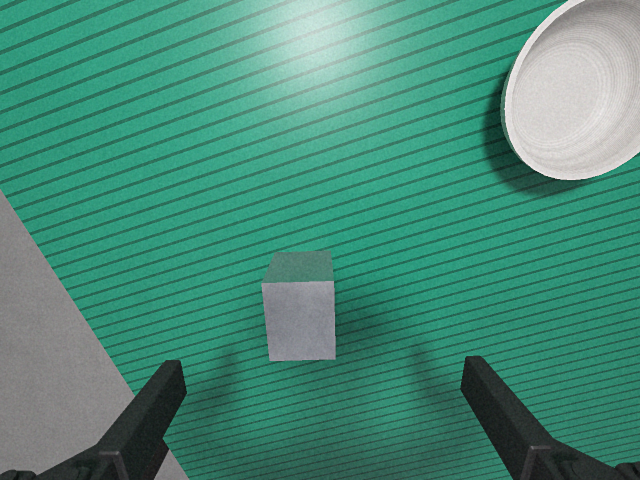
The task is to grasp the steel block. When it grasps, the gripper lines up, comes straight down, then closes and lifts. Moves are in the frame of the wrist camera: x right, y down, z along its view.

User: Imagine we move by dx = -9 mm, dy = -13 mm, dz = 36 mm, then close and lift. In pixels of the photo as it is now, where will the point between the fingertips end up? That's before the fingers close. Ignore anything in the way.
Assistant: [305, 317]

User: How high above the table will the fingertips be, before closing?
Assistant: 42 mm

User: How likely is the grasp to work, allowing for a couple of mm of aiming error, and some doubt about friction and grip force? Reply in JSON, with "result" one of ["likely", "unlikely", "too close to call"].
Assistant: {"result": "too close to call"}
